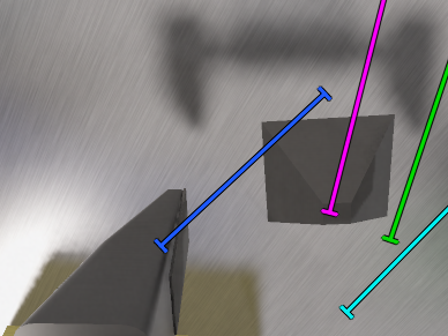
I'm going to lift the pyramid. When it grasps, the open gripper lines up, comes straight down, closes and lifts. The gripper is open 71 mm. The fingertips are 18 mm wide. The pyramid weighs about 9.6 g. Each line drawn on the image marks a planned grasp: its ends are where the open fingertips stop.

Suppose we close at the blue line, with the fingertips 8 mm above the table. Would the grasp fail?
Yes.
